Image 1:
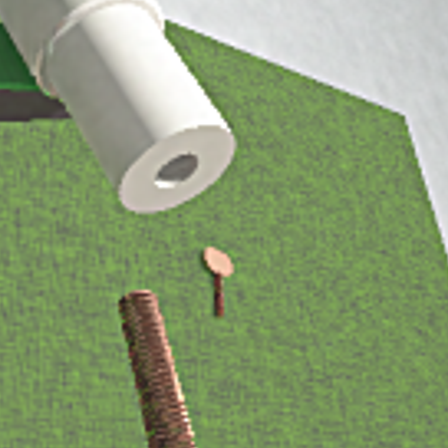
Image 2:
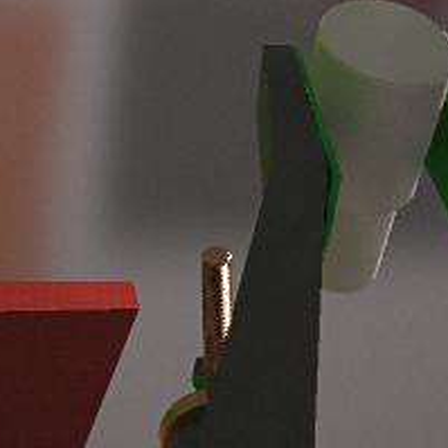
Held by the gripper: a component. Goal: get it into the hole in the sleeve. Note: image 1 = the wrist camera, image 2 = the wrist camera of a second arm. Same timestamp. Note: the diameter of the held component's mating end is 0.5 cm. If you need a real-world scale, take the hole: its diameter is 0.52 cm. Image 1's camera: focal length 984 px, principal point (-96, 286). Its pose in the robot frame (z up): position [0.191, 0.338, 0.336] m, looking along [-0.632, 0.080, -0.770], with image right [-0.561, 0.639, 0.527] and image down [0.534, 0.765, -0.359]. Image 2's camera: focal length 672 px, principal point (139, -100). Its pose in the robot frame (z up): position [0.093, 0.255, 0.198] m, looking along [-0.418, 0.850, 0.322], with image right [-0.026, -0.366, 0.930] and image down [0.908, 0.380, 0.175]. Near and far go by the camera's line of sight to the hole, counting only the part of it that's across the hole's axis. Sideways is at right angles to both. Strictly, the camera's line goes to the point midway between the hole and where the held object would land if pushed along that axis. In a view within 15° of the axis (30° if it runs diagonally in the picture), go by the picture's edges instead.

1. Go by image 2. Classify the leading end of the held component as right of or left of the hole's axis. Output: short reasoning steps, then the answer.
Leading end at (215, 254), hole at (333, 250)
Gap along the axis ≈ 4.7 mm
Pushed straight in, it lands at (217, 237)
Its miss has a component of 116.9 px left
Scale that way ≈ 6.49 px/mm
Offset = 116.9 / 6.49 = 18.0 mm
Answer: left
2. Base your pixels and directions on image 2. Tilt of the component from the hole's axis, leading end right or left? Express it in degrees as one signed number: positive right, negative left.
-9
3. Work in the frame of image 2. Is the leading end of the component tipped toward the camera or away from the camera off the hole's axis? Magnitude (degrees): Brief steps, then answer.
Leading end at (215, 254)
10 mm back along its center line: (216, 307)
If it were straight, that would be at (211, 290)
The difference has a component of 16.5 px toward the camera
At about 5.71 px/mm, that's 16.5 / 5.71 = 2.9 mm
Its rear end leans asin(2.9 / 10) = 17° that way, so its leading end points away from the camera
Answer: 17° away
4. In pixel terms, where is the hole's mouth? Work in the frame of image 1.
(177, 170)
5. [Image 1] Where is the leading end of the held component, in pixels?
(137, 302)
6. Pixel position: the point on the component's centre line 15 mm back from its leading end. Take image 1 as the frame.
(160, 401)
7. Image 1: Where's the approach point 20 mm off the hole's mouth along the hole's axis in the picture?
(269, 314)
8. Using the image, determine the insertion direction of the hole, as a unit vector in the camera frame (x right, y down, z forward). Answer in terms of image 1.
[-0.31, -0.78, 0.54]
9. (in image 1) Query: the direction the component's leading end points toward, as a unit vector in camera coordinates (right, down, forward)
[-0.02, -0.73, 0.68]
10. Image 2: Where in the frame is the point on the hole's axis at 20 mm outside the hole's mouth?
(315, 320)
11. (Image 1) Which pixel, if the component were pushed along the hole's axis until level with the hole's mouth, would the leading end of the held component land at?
(121, 272)
